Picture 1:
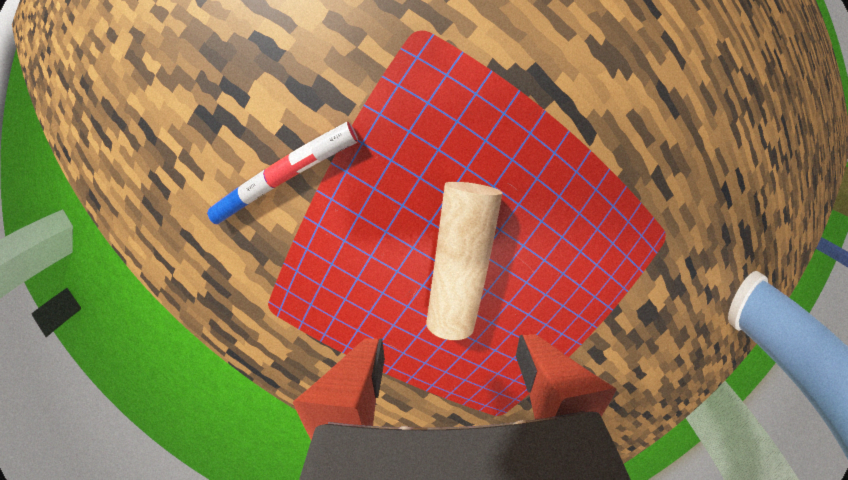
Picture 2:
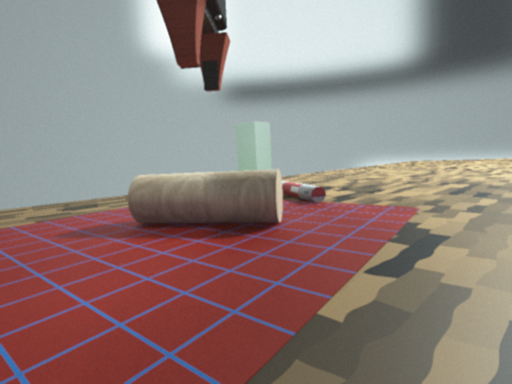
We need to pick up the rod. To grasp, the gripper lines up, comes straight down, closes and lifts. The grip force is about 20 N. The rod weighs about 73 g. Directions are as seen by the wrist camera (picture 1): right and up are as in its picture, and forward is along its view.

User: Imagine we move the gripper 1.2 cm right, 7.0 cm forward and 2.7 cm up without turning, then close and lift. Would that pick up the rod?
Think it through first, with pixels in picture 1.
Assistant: Open fingertips: (414, 272) and (504, 271)
Their height above the table: 3.2 cm
Way in: clear.
The fingers overlap it by 0.6 cm from their tips.
They meet a corner or a slope.
That's too steep for friction to hold.
Answer: No.

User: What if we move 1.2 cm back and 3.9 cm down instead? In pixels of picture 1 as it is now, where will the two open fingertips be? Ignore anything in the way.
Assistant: (384, 433) and (516, 429)

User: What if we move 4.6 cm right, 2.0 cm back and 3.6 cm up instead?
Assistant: (498, 274) and (630, 268)

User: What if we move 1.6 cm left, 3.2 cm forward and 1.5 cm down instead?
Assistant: (364, 352) and (471, 352)

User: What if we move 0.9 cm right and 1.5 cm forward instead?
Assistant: (406, 338) and (526, 334)

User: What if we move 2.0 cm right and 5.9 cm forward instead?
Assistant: (426, 316) and (519, 313)

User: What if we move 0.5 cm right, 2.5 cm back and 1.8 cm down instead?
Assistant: (389, 412) and (541, 404)

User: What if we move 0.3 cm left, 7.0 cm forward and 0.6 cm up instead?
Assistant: (392, 304) and (482, 302)

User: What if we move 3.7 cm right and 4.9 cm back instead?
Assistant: (487, 404) and (648, 375)
